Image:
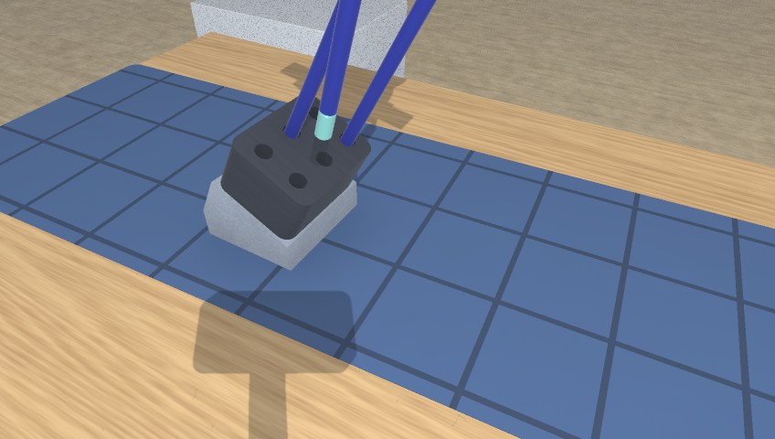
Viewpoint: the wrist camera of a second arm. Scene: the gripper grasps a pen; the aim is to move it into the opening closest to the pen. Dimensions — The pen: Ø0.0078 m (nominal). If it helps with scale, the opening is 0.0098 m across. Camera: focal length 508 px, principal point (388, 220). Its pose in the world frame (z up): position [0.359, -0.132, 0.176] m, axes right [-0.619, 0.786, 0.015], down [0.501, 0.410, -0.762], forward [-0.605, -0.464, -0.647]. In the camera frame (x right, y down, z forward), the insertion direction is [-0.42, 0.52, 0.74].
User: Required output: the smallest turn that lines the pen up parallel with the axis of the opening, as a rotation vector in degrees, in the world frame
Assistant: [-11, -3, 0]

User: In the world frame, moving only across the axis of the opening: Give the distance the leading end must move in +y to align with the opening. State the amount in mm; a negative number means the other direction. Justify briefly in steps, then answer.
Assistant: Move right ≈ -1.0 mm, along [-0.44, 0.78, -0.44]
Move away from the camera ≈ 1.1 mm, along [-0.90, -0.42, 0.15]
y: -1.0 × 0.78 + 1.1 × -0.42 = -1.2 mm
Answer: -1.2

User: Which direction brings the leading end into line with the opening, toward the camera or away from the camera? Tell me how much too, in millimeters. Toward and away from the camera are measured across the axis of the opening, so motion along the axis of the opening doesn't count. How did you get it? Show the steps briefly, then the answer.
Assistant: Leading end at (322, 135), opening at (298, 180)
Gap along the axis ≈ 36.8 mm
Pushed straight in, it lands at (299, 183)
Its miss has a component of 1.7 px toward the camera
Scale that way ≈ 1.52 px/mm
Offset = 1.7 / 1.52 = 1.1 mm
Answer: away, 1.1 mm

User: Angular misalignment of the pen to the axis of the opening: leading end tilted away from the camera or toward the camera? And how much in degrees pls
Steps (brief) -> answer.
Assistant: If it were straight, the pen would be seen about 46° from end-on
It's seen about 50° from end-on
Its tail end leans 50 - 46 = 4° away from the camera, so its leading end points toward the camera
Answer: toward, 4°

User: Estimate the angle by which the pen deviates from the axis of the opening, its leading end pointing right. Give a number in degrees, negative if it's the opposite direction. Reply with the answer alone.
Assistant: 11

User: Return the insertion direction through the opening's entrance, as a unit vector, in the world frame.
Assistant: [0.07, -0.46, -0.88]

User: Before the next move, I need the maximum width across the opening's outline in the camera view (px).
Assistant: 20 px

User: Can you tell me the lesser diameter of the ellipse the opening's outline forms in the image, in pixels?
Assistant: 15 px

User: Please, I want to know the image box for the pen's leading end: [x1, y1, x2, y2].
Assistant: [316, 131, 329, 140]

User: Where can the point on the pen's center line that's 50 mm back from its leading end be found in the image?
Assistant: (343, 36)

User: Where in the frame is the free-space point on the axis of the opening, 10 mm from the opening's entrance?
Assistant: (303, 168)

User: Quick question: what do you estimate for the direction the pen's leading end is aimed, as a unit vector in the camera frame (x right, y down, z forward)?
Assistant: [-0.25, 0.63, 0.73]

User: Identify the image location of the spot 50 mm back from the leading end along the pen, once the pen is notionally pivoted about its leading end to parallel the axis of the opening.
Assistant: (365, 50)
